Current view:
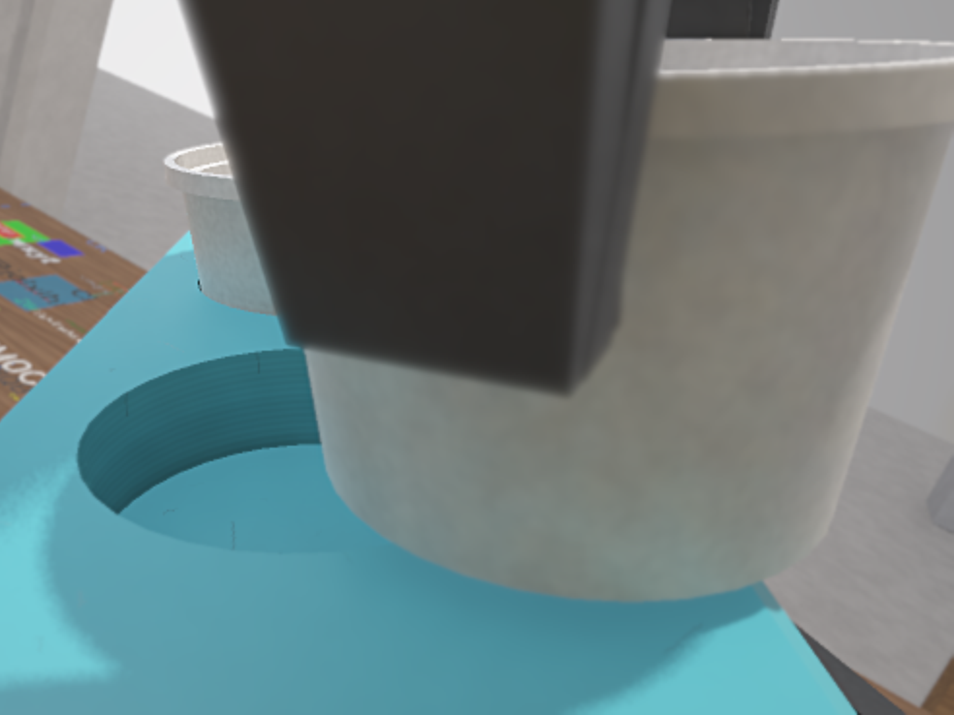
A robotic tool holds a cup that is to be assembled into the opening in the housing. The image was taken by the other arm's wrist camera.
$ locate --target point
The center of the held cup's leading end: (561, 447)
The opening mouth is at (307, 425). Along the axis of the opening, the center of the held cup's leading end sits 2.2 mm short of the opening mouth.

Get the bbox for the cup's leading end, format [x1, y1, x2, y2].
[325, 358, 832, 599]
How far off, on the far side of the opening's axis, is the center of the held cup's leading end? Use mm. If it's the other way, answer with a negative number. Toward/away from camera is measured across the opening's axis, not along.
-6.6
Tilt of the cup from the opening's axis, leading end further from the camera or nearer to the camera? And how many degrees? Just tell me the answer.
further, 1 degree
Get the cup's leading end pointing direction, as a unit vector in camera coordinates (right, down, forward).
[0.03, 0.97, 0.26]
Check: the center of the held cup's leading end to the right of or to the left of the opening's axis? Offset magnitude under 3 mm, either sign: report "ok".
right
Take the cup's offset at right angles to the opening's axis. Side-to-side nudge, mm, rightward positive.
-15.8 mm
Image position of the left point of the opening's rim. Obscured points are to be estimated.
(93, 418)
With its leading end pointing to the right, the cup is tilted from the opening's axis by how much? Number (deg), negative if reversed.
0
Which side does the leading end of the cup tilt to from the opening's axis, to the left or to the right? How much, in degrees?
0 degrees
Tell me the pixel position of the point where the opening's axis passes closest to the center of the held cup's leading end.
(306, 394)
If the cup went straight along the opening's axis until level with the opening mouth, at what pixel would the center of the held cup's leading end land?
(560, 482)
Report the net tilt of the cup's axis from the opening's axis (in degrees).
1 degree
